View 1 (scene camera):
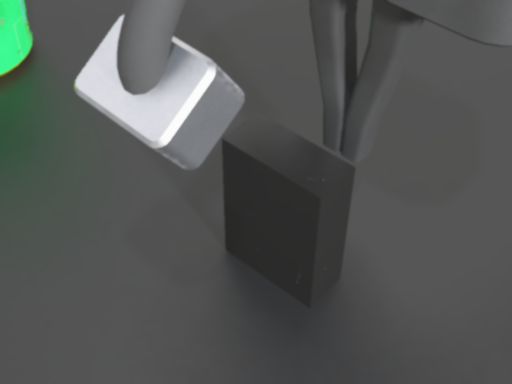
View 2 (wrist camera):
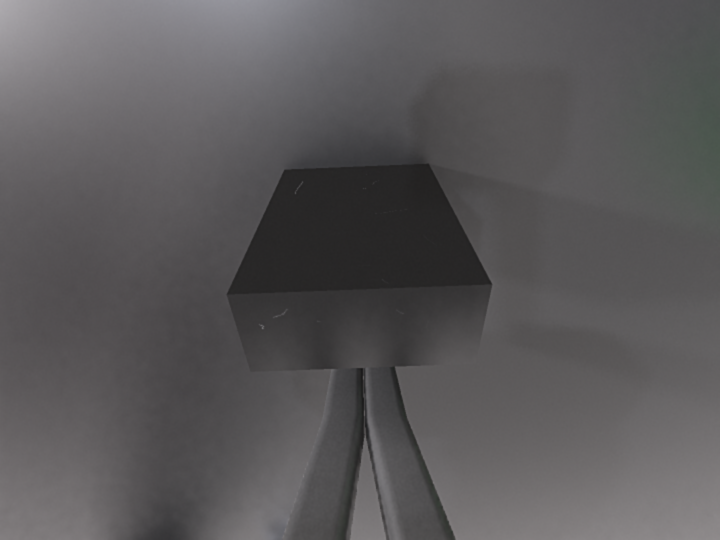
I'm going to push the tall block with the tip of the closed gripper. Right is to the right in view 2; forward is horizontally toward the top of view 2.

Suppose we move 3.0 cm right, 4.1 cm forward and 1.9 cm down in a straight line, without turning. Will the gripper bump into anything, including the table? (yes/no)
yes
